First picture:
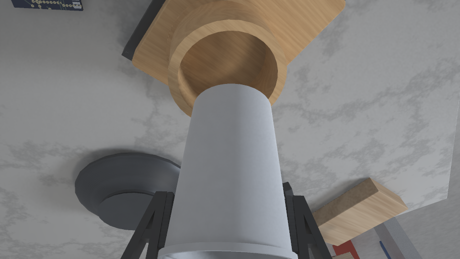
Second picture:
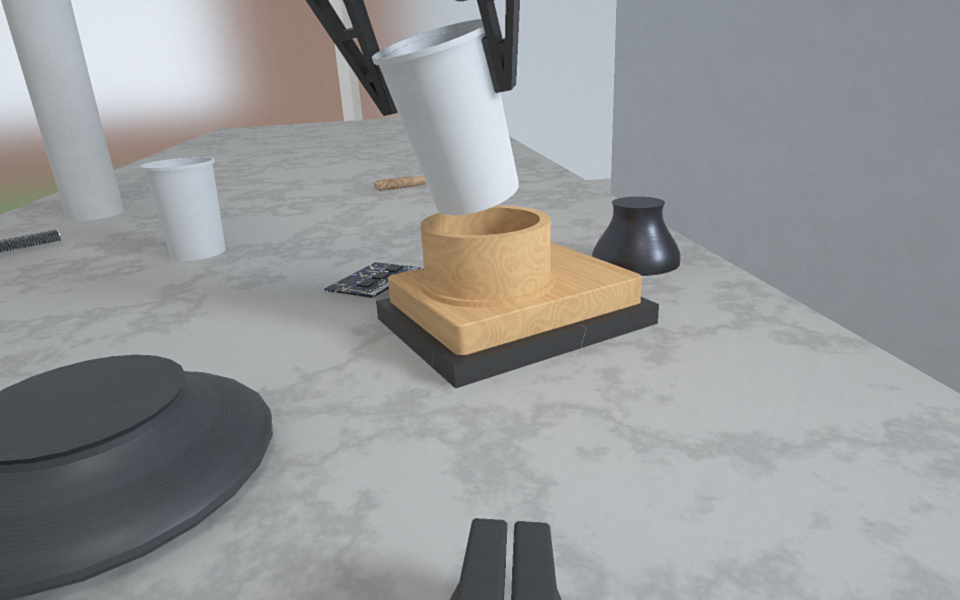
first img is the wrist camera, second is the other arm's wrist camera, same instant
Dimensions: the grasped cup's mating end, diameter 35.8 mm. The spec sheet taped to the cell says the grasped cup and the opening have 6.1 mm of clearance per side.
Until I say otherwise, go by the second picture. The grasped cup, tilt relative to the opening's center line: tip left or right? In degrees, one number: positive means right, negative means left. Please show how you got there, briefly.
Tip at (477, 194)
50 mm back along its center line: (441, 74)
If it were straight, that would be at (470, 67)
The difference has a component of 29.4 px left
At about 2.61 px/mm, that's 29.4 / 2.61 = 11.3 mm
Its rear end leans asin(11.3 / 50) = 13° that way, so its tip points right
Answer: 13
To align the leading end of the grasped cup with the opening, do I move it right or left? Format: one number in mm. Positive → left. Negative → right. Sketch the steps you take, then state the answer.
Tip at (477, 194), opening at (485, 220)
Gap along the axis ≈ 13.0 mm
Pushed straight in, it lands at (478, 225)
Its miss has a component of 6.8 px left
Scale that way ≈ 2.31 px/mm
Offset = 6.8 / 2.31 = 2.9 mm
Answer: -2.9
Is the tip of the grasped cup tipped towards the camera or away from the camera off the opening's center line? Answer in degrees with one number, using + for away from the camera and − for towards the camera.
10
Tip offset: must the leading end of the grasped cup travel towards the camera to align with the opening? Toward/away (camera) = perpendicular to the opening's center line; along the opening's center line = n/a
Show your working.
The second picture: tip at (477, 194), opening at (485, 220)
The first picture: tip at (232, 111), opening at (228, 81)
Let g be the gap along the axis, d the offset away from the second picture's camera, and s the offset to the right in the second picture
s ≈ -2.9 mm
In the second picture it looks 10.7 mm out along the axis: 0.97 g + 0.24 d = 10.7
In the first picture it looks 13.8 mm out along the axis: 0.52 g - 0.84 d - 0.14 s = 13.8
Solving: g = 13.0 mm, d = -7.9 mm
Answer: No
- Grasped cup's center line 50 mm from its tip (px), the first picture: (228, 221)
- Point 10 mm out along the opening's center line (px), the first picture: (231, 92)
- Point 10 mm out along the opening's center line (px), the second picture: (484, 197)
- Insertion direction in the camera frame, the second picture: [0.05, 0.93, 0.37]
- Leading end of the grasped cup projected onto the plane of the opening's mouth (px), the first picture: (228, 95)
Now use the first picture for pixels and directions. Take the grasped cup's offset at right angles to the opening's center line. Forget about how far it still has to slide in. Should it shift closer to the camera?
Yes
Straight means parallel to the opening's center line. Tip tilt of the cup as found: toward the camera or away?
As found, the tip is tilted 12° toward the camera.
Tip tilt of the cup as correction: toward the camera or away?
As correction, the tip should be tilted 12° away from the camera.
